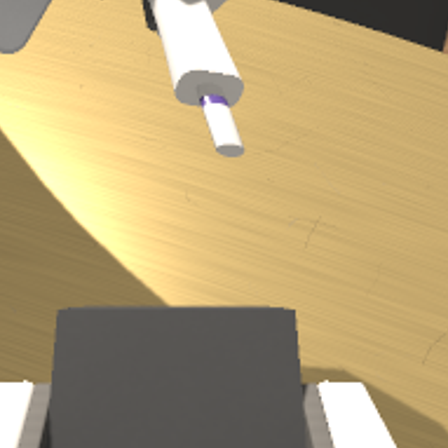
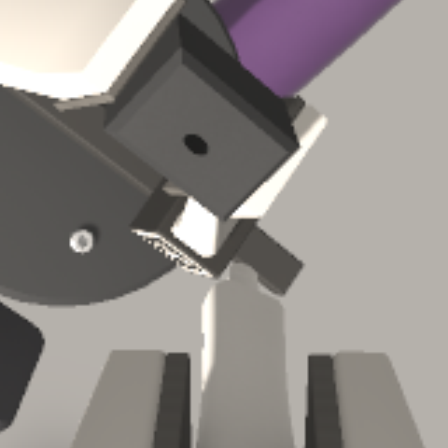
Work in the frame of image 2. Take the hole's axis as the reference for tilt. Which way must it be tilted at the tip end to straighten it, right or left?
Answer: left

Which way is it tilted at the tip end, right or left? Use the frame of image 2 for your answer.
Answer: right

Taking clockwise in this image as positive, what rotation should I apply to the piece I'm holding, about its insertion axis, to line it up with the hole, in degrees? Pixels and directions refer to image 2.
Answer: +18°

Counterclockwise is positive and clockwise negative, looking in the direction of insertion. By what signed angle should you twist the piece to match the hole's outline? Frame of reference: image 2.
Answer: -18°

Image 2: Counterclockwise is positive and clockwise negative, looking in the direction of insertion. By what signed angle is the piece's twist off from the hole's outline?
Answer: +18°

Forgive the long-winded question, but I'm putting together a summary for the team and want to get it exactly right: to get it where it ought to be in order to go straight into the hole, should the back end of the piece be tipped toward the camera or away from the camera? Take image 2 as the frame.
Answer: Away

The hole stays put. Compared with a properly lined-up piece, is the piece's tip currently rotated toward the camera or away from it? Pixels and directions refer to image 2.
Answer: The tip is rotated 10° away from the camera.

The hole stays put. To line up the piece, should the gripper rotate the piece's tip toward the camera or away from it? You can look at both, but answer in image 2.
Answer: Rotate the tip 10° toward the camera.

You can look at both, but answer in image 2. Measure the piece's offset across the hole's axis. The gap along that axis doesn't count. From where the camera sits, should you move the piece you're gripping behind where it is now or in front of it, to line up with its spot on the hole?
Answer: In front

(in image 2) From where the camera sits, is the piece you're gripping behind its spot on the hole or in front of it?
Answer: Behind

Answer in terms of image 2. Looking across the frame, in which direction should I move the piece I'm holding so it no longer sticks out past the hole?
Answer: To the left.
